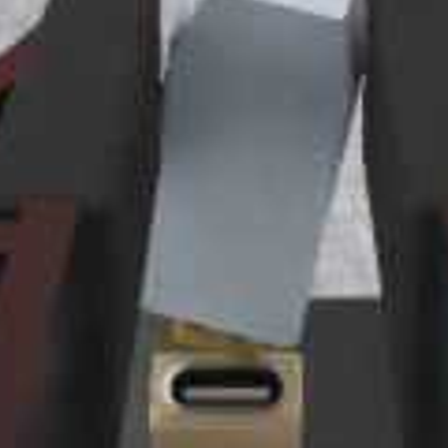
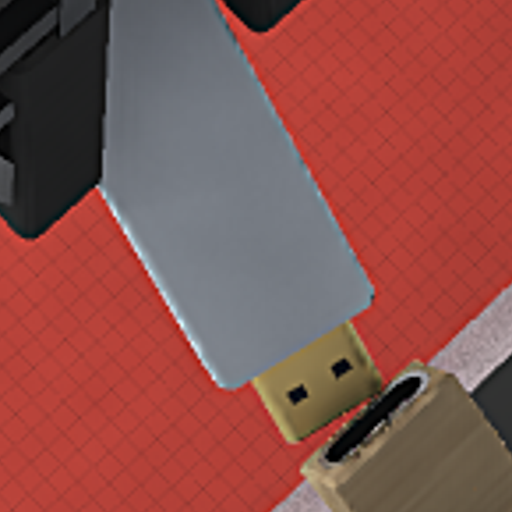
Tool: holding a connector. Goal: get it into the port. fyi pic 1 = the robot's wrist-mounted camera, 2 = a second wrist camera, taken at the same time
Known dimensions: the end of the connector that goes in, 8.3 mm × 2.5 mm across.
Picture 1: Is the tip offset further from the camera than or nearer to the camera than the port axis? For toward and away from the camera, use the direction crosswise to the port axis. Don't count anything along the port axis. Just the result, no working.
Further
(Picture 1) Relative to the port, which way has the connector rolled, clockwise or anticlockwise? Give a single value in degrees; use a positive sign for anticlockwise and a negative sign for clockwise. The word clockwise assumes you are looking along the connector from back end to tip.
-12
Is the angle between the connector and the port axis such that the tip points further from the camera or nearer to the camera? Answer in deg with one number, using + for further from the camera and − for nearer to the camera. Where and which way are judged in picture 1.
+1
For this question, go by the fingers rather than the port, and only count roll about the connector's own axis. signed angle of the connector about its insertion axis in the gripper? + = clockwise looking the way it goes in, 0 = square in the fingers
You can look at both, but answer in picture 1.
+12°
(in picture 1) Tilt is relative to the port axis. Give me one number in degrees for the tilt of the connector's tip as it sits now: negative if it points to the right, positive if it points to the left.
+7°
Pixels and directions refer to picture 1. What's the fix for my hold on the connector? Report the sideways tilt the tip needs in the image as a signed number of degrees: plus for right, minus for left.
7°
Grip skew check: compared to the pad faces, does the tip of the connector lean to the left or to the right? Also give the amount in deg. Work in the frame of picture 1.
Left, 7°
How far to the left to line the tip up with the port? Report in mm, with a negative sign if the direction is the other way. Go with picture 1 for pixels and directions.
-0.8
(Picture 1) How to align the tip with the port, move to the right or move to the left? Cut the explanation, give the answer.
Right
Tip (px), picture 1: [215, 338]
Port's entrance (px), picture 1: [226, 387]
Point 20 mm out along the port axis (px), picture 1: [223, 239]
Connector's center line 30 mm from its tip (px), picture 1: [258, 106]
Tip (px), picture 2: [335, 412]
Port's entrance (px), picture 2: [373, 419]
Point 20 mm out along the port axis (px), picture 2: [214, 205]
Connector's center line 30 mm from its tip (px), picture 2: [132, 57]
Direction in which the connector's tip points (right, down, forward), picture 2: [0.49, 0.78, 0.38]
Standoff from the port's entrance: 0.6 mm
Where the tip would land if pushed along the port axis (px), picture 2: [340, 418]
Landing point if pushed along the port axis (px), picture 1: [215, 342]
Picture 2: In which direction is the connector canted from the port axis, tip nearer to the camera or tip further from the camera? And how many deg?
Nearer, 1°
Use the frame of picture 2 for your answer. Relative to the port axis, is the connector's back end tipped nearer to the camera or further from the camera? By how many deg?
Further, 1°
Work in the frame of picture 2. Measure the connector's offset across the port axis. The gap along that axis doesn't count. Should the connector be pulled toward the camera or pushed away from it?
pulled
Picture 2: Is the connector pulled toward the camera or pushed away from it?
pushed
